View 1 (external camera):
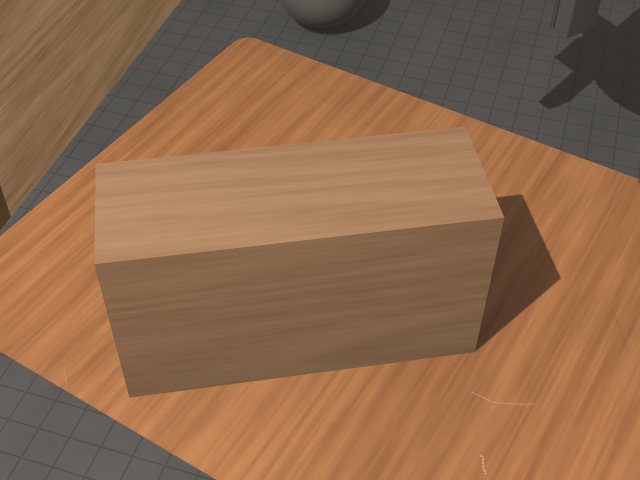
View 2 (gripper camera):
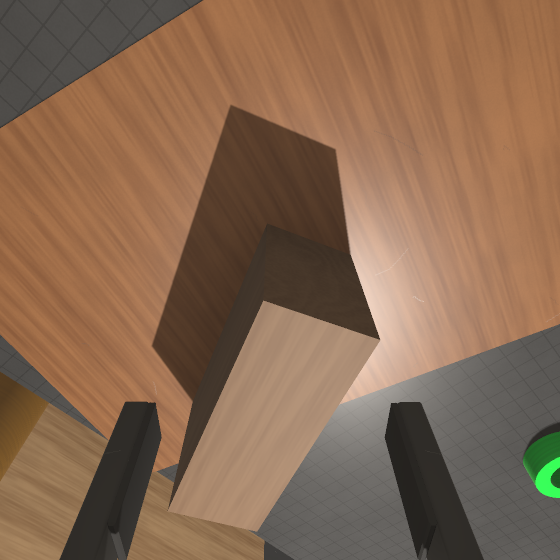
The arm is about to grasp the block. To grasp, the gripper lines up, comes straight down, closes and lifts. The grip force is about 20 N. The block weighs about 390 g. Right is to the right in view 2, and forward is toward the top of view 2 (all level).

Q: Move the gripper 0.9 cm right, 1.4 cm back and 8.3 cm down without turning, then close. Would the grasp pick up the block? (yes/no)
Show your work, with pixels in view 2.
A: Open fingertips: (228, 296) and (361, 297)
Their height above the table: 6.5 cm
Way in: clear.
The fingers overlap it by 1.7 cm from their tips.
They meet a corner or a slope.
That's too steep for friction to hold.
Answer: no
